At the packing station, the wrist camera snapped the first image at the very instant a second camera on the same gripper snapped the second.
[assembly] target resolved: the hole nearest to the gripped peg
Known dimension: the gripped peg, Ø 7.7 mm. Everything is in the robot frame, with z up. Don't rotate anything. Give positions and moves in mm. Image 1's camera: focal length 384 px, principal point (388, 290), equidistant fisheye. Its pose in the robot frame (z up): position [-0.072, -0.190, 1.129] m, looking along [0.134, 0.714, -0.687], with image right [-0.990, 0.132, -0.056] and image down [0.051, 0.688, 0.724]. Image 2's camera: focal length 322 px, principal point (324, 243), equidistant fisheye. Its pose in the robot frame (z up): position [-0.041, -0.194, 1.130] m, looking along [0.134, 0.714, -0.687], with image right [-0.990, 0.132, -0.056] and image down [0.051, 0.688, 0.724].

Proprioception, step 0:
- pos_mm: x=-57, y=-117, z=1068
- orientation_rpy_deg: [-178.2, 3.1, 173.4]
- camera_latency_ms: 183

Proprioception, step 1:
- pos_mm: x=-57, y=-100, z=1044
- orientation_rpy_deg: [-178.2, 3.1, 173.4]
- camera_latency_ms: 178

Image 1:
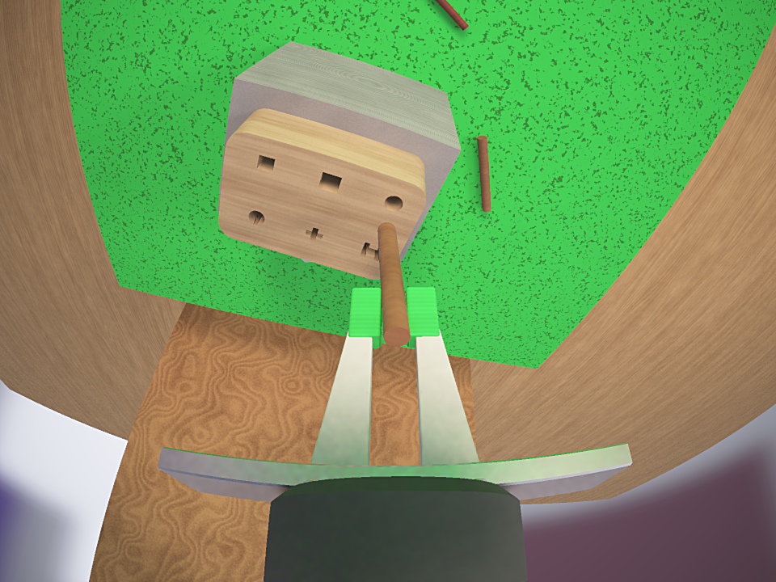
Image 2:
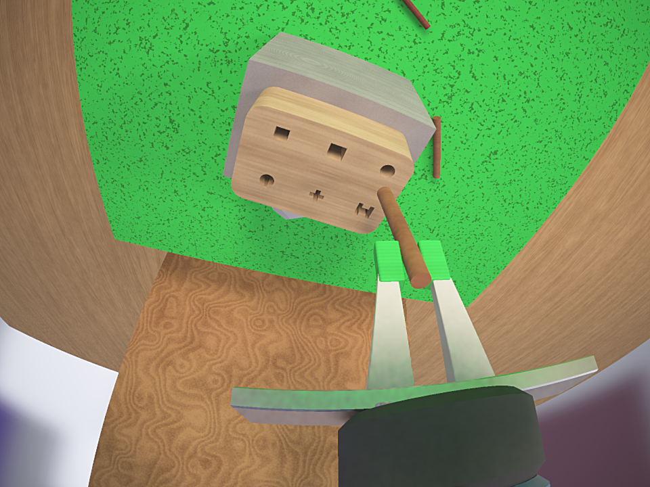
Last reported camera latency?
178 ms

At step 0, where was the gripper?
x=-57, y=-117, z=1068

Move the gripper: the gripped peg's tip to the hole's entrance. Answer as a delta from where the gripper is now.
x=-3, y=-5, z=-13
